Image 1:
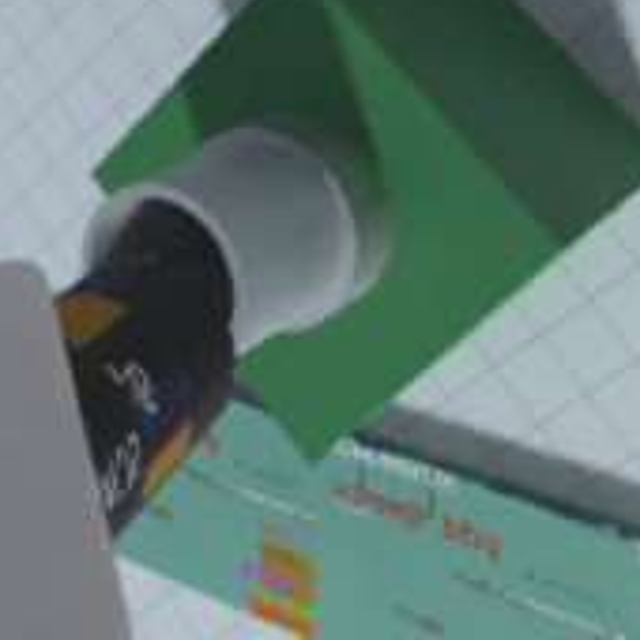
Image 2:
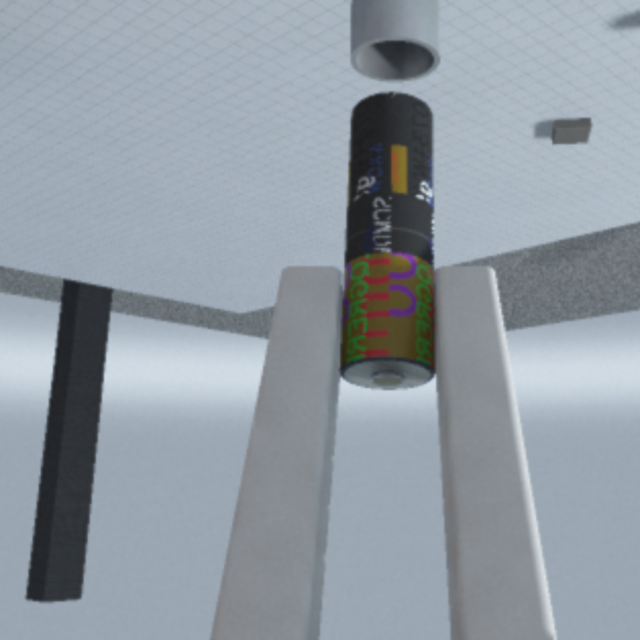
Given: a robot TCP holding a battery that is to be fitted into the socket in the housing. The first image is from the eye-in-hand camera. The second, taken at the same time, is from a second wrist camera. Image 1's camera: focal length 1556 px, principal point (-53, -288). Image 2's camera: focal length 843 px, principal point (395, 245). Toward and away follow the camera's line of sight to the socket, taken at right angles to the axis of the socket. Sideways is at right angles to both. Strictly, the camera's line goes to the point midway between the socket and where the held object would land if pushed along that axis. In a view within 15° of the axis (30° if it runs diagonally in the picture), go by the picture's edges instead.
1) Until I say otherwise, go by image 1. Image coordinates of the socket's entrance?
(160, 281)
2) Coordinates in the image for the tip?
(149, 347)
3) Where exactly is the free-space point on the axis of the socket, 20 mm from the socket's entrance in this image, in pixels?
(76, 324)
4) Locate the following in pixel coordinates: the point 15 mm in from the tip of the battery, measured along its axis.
(100, 392)
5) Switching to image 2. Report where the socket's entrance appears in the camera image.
(395, 60)
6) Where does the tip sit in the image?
(391, 116)
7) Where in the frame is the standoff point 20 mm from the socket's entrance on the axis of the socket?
(395, 126)
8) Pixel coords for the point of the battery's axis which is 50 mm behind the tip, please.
(388, 292)
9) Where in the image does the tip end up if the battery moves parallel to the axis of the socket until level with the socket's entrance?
(392, 38)
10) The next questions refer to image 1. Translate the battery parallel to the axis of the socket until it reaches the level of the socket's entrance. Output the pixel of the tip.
(242, 293)
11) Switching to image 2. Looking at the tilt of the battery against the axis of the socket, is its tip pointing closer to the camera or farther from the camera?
Farther
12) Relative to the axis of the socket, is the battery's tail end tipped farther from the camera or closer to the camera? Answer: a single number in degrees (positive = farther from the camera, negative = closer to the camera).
-11
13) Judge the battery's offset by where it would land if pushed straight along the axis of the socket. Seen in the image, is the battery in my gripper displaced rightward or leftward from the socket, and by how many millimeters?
Leftward, 0.8 mm
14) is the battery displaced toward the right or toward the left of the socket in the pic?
toward the left
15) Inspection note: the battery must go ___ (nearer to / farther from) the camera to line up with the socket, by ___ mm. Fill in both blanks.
Farther from, 12.0 mm
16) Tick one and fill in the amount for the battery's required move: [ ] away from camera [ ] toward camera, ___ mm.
Away from camera, 12.0 mm
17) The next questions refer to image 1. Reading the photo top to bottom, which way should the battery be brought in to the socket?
Toward the top
